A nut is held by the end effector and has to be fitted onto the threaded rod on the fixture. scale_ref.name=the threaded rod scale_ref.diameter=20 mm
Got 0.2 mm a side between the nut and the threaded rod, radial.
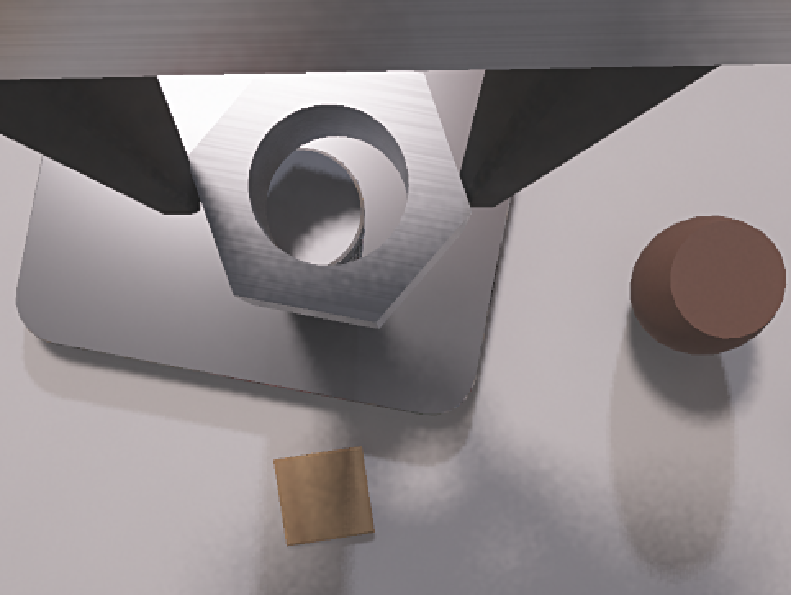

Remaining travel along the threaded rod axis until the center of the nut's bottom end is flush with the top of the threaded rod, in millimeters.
Unclear when looking along the axis: roughly 0 to 13 mm. A look from the side would settle it.
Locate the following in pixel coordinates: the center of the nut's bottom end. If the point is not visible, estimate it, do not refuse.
(336, 207)
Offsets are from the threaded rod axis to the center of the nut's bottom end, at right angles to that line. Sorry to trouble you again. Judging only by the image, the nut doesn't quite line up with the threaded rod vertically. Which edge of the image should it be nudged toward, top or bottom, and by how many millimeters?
Top, 0.8 mm
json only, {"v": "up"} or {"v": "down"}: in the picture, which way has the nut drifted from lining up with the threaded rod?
{"v": "down"}
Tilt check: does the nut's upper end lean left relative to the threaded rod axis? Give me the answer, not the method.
yes
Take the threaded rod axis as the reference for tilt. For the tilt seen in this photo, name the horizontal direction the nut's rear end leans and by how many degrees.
Left, 3°
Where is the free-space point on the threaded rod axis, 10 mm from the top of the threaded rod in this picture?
(297, 198)
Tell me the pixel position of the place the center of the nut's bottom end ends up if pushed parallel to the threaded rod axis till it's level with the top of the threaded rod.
(337, 215)
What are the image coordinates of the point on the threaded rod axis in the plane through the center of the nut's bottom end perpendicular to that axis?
(298, 202)
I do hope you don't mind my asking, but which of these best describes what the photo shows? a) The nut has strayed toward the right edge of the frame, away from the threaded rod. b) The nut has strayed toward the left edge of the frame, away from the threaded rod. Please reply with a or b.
a
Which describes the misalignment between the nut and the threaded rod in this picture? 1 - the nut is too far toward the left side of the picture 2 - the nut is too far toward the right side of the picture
2
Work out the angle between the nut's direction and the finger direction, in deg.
7°
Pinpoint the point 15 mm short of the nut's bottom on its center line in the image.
(329, 187)
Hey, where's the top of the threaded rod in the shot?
(300, 210)
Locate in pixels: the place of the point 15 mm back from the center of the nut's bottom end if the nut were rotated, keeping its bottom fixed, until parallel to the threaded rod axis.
(335, 187)
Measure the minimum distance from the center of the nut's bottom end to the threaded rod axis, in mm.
5.6 mm
